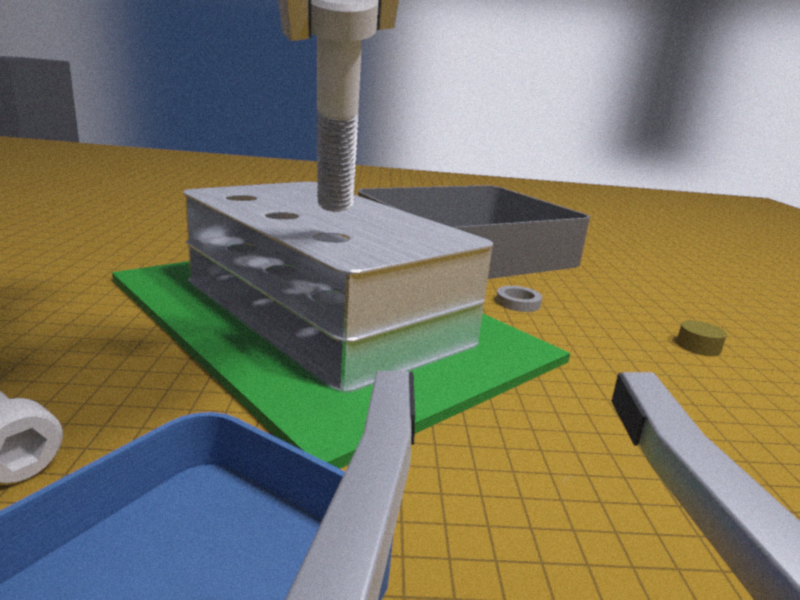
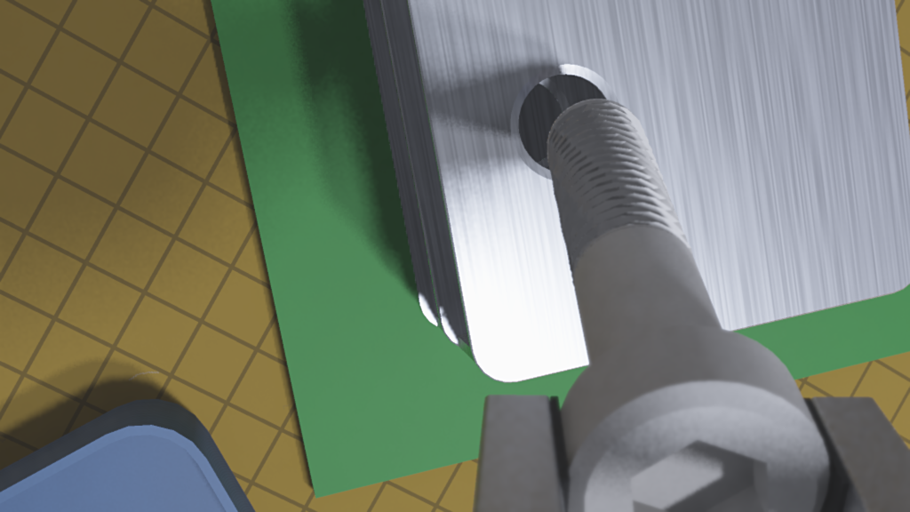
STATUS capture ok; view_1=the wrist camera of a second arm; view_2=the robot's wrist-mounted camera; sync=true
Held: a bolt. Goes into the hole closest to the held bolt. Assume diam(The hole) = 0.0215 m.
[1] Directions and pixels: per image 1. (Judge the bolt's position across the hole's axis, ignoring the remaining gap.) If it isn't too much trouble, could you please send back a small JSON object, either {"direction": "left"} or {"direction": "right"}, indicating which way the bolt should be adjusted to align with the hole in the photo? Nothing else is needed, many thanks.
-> {"direction": "left"}
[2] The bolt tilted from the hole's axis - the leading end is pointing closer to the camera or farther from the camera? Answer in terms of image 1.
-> Farther
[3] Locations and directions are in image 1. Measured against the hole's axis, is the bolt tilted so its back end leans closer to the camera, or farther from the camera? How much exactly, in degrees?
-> 24° closer
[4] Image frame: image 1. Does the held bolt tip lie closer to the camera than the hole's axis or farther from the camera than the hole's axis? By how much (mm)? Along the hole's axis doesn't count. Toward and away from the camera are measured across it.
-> 3.6 mm closer
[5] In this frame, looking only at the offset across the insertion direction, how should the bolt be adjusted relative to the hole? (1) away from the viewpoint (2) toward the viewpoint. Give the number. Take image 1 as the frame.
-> 1
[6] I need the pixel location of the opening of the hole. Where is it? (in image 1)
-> x=331, y=236
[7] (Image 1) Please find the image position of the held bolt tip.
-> x=335, y=202
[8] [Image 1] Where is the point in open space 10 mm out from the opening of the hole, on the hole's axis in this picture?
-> x=332, y=219
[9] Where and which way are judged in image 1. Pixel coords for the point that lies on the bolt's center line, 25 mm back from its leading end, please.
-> x=336, y=163
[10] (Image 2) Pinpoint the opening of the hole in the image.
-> x=566, y=123
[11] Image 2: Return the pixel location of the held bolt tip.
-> x=594, y=142
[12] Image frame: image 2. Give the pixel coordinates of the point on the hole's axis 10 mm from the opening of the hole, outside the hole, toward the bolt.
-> x=581, y=123
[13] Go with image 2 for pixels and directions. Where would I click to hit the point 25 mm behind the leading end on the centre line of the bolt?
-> x=610, y=196
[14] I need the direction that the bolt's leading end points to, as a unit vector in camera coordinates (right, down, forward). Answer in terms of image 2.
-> [0.00, -0.48, 0.88]
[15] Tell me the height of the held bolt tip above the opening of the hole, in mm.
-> 20.1
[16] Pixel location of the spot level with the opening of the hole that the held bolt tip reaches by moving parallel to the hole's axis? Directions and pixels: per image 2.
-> x=564, y=140
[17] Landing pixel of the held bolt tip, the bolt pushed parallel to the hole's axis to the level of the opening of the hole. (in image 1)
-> x=333, y=238
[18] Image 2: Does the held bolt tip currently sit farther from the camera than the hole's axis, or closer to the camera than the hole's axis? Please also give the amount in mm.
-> 0.3 mm closer
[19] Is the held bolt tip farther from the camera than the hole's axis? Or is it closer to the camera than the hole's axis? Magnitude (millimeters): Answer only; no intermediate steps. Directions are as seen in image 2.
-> 0.3 mm closer
